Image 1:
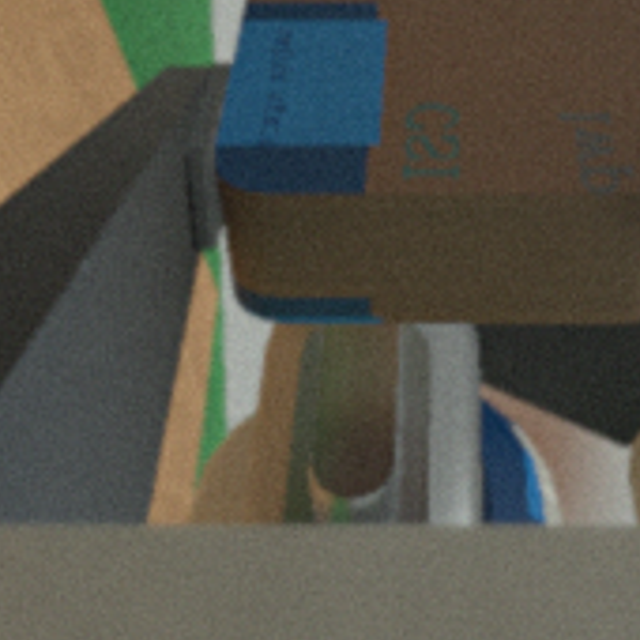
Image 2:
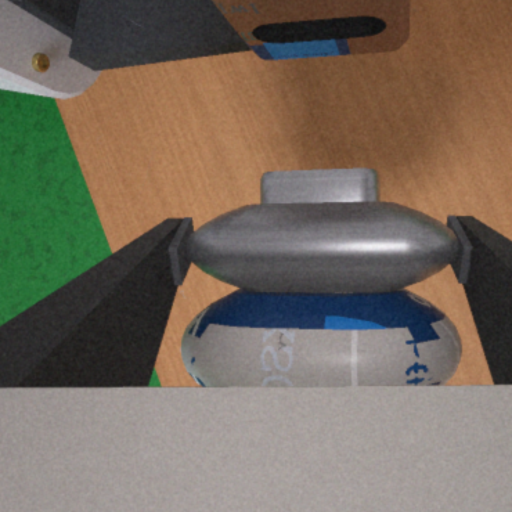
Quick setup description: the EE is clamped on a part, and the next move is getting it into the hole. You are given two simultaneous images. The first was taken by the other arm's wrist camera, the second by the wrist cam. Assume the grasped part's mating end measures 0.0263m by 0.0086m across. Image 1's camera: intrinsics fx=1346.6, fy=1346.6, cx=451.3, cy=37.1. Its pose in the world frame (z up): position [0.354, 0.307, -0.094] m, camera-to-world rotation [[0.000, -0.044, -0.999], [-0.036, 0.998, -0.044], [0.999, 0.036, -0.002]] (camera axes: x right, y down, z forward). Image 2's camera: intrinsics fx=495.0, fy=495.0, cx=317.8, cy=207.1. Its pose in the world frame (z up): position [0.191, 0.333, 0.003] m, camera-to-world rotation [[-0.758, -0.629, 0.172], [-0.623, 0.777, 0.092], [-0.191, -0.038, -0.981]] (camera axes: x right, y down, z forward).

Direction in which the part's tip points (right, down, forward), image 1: [0.00, -0.79, -0.61]
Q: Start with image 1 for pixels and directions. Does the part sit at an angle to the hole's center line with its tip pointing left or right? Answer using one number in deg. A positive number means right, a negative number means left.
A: 0
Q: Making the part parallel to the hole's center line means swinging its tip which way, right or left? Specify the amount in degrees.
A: 0°
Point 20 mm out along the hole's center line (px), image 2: (319, 126)
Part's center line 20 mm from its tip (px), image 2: (320, 264)
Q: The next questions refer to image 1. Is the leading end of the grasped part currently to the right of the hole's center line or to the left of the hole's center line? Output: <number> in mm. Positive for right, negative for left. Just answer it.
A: -8.3
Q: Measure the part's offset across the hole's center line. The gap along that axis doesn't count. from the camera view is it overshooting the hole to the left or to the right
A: to the left
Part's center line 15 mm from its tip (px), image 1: (363, 477)
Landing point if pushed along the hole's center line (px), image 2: (318, 46)
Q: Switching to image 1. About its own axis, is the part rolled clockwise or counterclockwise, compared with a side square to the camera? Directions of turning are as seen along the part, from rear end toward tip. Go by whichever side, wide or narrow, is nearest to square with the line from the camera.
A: Counterclockwise
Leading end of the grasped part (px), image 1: (357, 391)
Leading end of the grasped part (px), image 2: (319, 172)
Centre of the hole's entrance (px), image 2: (318, 30)
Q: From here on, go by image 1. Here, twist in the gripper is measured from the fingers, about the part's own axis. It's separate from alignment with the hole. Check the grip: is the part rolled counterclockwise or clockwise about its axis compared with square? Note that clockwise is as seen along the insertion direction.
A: Counterclockwise
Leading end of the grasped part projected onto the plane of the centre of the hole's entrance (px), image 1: (344, 193)
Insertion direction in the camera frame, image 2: [-0.01, -1.00, 0.07]
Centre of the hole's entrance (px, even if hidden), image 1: (436, 182)
